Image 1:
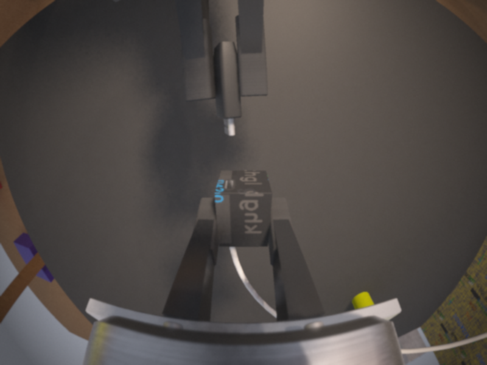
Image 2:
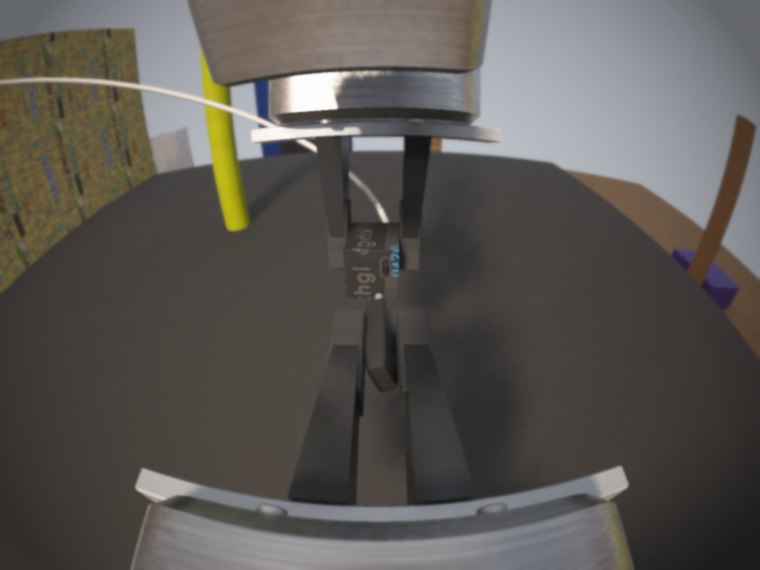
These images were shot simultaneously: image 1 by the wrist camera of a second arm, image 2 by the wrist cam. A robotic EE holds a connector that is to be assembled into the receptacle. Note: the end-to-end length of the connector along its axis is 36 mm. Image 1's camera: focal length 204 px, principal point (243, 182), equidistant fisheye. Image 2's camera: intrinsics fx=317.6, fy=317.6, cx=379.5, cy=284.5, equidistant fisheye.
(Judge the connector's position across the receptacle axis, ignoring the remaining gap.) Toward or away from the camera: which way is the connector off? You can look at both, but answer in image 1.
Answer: Away from the camera
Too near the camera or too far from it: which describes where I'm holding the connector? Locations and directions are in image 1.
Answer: Too far from it.
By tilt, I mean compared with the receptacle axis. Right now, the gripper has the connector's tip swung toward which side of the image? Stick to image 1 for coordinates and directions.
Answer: Right
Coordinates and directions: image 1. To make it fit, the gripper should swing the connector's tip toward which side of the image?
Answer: Left
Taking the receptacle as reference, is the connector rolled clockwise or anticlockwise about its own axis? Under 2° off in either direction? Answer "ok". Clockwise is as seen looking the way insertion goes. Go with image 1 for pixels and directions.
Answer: Anticlockwise
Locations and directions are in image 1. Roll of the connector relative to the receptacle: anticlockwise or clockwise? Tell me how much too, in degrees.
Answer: Anticlockwise, 19.6°
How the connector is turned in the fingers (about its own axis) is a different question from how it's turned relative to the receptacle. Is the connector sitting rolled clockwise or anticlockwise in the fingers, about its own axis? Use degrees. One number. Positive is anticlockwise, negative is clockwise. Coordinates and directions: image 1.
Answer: 19.6
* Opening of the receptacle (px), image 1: (229, 184)
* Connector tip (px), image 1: (229, 134)
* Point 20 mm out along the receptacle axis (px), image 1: (227, 138)
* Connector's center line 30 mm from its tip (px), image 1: (224, 59)
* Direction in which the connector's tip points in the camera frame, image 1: [0.06, 0.91, 0.42]
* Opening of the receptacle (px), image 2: (385, 267)
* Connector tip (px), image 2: (381, 301)
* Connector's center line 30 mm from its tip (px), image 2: (381, 364)
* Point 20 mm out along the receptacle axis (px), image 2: (383, 296)
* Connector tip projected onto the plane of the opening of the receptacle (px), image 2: (384, 270)
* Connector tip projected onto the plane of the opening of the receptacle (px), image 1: (230, 183)
